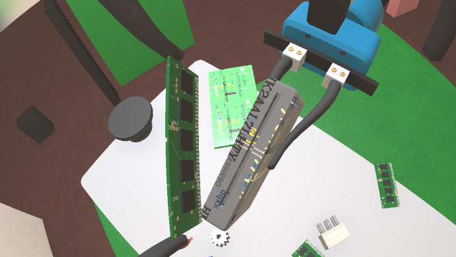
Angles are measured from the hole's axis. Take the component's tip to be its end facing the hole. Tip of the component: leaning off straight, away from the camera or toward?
Away
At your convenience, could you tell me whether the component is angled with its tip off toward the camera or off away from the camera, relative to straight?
Away
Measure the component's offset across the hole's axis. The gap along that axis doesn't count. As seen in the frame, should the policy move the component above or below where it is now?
Below
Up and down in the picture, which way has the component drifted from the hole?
Up
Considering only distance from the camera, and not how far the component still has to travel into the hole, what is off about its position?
It is too far from the camera
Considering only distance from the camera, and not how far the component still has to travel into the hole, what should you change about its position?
Move it closer to the camera
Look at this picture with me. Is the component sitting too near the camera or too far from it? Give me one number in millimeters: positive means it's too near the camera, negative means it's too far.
-18.4 mm
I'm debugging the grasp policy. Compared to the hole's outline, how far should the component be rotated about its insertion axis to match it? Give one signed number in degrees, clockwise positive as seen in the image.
30.8°
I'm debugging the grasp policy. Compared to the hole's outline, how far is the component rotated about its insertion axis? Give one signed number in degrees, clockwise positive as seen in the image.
-30.8°
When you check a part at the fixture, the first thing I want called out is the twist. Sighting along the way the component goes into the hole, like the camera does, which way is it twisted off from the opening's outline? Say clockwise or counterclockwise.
counterclockwise
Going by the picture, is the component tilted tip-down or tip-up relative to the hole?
tip-down
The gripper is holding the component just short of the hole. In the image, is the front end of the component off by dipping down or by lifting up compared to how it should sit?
down
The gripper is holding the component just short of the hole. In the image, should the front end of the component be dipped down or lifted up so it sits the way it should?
up
